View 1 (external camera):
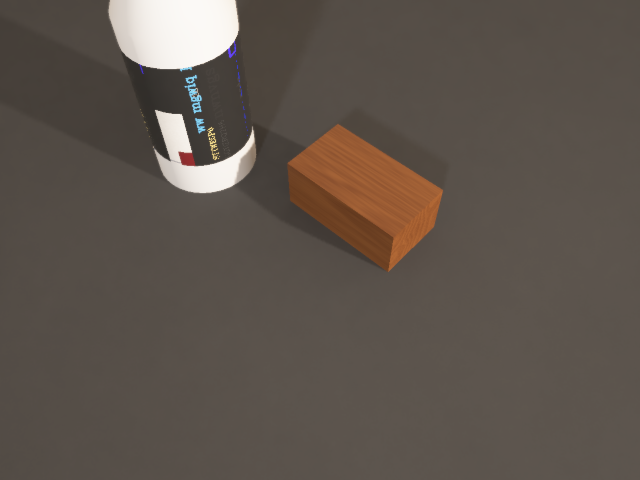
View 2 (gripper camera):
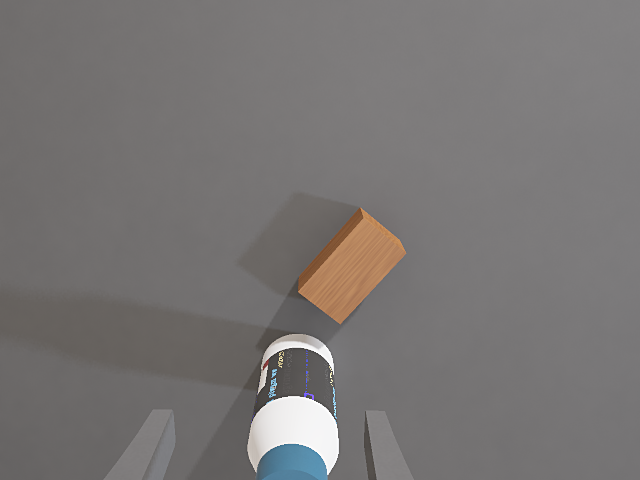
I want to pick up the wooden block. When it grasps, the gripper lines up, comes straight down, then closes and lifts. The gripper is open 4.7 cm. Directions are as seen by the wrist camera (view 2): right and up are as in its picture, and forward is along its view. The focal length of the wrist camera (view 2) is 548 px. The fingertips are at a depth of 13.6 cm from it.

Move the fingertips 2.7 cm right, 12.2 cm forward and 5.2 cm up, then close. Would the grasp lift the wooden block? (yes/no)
no
